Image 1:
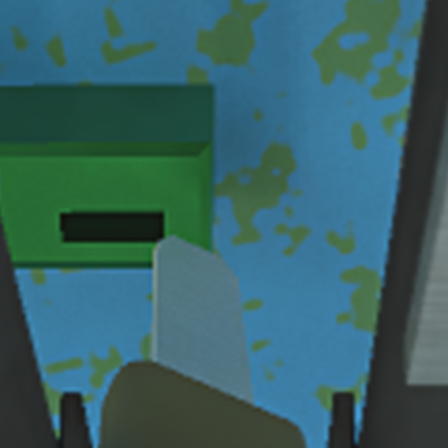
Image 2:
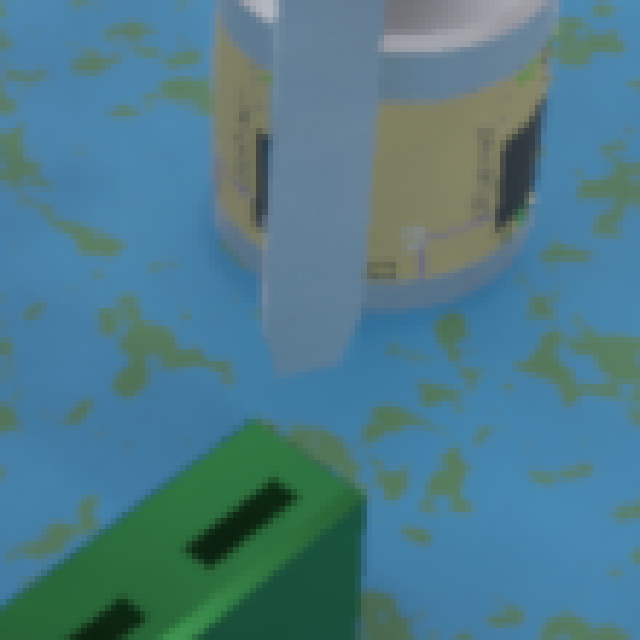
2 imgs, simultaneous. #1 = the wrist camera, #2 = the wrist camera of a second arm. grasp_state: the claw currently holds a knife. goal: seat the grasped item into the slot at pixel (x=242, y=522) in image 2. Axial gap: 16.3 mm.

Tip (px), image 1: [195, 248]
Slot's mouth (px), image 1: [112, 226]
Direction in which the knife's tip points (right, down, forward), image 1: [-0.03, -0.43, 0.90]
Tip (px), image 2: [308, 369]
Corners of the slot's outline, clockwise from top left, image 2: [181, 548], [273, 477], [301, 497], [209, 570]
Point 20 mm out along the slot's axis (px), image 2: [244, 413]
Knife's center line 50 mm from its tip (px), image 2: [328, 48]
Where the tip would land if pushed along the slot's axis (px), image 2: [305, 456]
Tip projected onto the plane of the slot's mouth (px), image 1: [198, 214]
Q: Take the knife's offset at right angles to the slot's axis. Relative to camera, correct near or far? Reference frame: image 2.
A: Near
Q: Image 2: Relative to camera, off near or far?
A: Far
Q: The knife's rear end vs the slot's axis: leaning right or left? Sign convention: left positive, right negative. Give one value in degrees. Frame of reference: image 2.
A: -1
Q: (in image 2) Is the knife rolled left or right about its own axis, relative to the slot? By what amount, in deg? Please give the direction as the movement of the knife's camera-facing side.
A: Left, 26 deg
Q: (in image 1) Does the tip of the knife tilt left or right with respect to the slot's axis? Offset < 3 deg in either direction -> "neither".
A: neither
